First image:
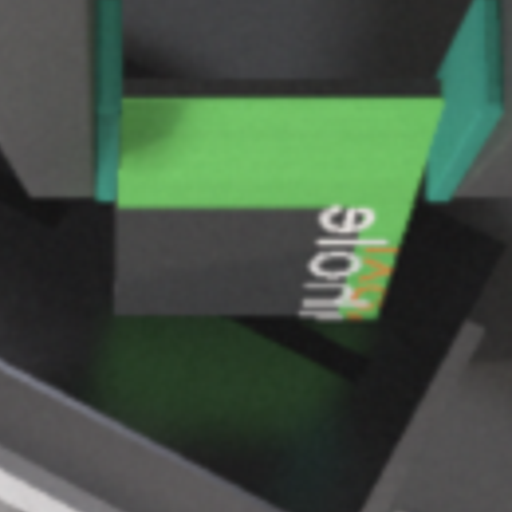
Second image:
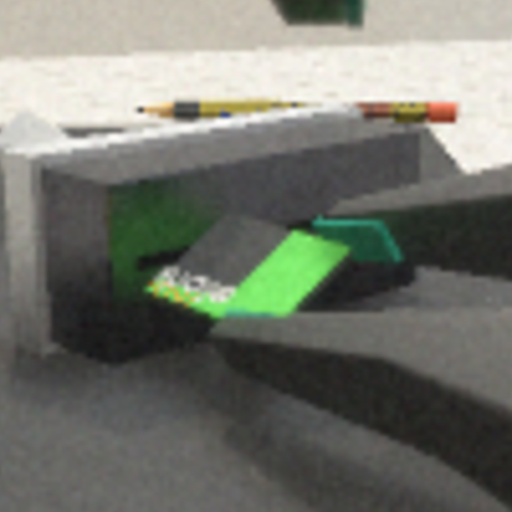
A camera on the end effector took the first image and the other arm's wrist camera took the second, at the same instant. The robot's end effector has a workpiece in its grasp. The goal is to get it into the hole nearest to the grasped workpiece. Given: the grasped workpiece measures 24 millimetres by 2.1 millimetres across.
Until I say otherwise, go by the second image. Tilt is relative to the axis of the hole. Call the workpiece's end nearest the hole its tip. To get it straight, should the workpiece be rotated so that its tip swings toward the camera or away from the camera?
Away from the camera
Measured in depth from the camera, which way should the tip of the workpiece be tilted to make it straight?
Away from the camera
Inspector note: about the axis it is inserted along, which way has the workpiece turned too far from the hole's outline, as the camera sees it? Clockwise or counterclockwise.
counterclockwise
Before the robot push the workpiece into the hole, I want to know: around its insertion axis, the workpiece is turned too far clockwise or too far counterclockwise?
Too far counterclockwise
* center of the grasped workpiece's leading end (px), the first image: x=244, y=306
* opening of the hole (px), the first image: x=243, y=310
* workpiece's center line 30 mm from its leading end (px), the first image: x=278, y=105
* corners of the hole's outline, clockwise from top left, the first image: x=134, y=238, x=371, y=359, x=356, y=385, x=119, y=262
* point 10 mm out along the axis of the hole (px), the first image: x=257, y=259
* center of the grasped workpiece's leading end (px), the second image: x=189, y=254
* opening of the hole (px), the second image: x=187, y=253
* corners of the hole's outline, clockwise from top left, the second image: x=134, y=256, x=236, y=235, x=236, y=249, x=135, y=272
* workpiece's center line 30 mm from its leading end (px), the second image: x=303, y=291
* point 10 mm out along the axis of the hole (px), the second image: x=221, y=263
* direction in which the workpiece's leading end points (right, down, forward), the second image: [-0.73, -0.25, 0.64]
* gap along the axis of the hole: 0.5 mm
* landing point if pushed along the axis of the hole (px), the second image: x=187, y=253
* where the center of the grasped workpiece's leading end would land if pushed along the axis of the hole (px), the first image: x=243, y=309
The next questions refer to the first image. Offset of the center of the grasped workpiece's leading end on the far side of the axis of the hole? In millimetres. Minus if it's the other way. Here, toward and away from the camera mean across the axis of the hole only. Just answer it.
+0.1
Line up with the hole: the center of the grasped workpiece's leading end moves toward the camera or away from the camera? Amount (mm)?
toward, 0.1 mm
